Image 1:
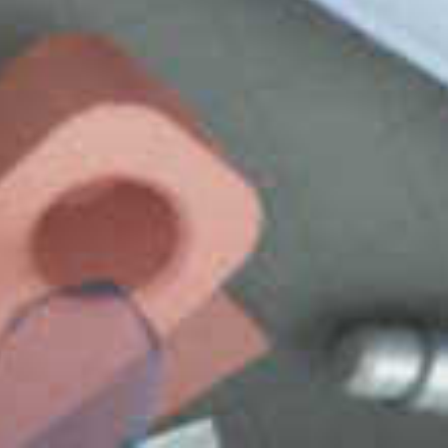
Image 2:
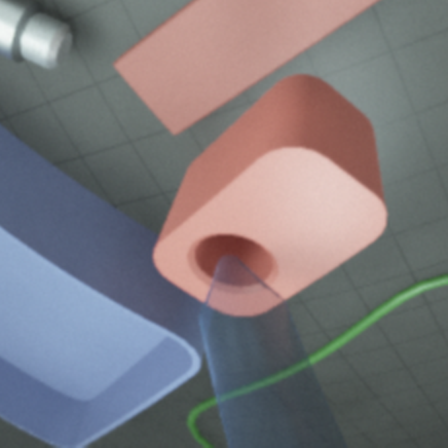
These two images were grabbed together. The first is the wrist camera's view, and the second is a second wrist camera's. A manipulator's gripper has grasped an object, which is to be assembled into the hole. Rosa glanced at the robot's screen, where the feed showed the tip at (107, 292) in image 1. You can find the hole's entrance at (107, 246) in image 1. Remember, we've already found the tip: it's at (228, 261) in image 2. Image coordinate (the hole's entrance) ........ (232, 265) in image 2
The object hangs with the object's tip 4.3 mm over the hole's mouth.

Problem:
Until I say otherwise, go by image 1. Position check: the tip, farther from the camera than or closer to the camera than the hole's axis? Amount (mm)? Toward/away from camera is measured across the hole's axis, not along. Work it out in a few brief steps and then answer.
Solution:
Image 1: tip at (107, 292), hole at (107, 246)
Image 2: tip at (228, 261), hole at (232, 265)
Let g be the gap along the axis, d the offset away from image 1's camera, and s the offset to the right in image 1
s ≈ -2.2 mm
In image 1 it looks 6.9 mm out along the axis: 0.49 g + 0.87 d + 0.01 s = 6.9
In image 2 it looks -0.8 mm out along the axis: 0.74 g - 0.56 d + 0.36 s = -0.8
Solving: g = 4.2 mm, d = 5.6 mm
So: farther, 5.6 mm
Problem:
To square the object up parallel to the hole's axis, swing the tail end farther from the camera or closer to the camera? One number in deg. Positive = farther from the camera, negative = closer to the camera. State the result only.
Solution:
8
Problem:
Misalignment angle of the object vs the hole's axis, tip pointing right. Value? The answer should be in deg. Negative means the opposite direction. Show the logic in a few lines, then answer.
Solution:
Tip at (107, 292)
30 mm back along its center line: (62, 397)
If it were straight, that would be at (147, 402)
The difference has a component of 78.3 px left
At about 8.44 px/mm, that's 78.3 / 8.44 = 9.3 mm
Its tail end leans asin(9.3 / 30) = 18° that way, so its tip points right
So: 18
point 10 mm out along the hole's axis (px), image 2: (226, 291)
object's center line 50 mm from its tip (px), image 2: (278, 423)
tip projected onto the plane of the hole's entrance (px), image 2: (231, 251)
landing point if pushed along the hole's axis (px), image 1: (103, 279)
